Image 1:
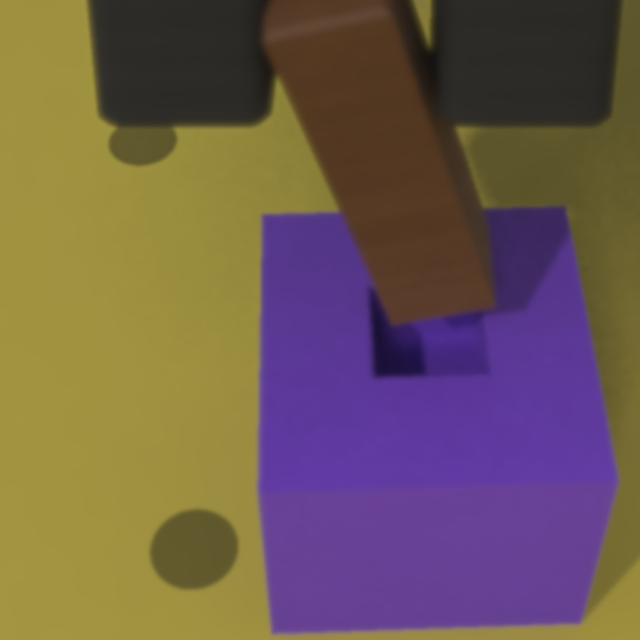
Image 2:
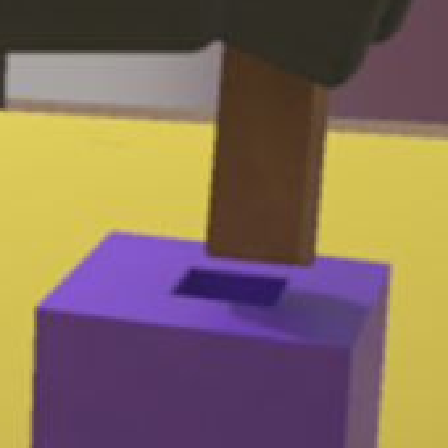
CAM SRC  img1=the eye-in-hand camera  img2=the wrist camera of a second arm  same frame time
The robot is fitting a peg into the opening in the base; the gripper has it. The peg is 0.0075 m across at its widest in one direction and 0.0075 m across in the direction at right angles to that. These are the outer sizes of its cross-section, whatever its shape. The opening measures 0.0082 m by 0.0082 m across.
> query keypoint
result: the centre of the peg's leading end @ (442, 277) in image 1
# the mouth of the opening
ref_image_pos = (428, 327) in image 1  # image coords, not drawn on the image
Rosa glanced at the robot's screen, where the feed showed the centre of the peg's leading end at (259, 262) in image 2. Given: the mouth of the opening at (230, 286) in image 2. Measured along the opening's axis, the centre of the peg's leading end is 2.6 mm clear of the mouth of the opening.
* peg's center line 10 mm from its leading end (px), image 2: (271, 138)
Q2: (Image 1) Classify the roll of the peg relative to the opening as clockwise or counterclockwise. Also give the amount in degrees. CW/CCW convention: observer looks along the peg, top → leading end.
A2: 2° clockwise
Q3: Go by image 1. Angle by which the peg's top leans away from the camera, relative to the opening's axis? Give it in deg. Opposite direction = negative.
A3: -3
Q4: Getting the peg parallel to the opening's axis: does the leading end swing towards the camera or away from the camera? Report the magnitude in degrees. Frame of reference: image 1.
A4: 3° towards
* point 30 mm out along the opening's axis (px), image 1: (449, 3)
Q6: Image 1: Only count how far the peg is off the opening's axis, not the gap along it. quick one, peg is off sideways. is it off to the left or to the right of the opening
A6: to the right
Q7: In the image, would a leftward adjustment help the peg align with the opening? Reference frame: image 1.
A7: Yes
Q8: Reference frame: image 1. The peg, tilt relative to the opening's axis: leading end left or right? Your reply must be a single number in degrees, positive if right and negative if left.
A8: 16
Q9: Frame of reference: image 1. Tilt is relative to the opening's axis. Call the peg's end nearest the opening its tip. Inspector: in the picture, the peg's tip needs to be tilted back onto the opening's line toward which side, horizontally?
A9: Left
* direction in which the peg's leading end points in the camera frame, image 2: [-0.10, 0.99, -0.05]
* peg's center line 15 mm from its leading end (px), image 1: (388, 140)
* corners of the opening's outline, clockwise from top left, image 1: (369, 284), (479, 281), (490, 372), (374, 375)
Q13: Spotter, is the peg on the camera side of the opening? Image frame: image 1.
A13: No
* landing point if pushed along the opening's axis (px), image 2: (257, 293)
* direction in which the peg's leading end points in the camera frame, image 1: [0.28, 0.64, 0.71]
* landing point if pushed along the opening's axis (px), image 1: (440, 300)
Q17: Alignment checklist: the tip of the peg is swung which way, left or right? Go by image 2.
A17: left
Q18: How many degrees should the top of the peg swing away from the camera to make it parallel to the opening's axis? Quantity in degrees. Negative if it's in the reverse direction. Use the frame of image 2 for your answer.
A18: -16
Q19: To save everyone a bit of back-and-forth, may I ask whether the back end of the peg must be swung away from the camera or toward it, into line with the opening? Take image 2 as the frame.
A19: Toward
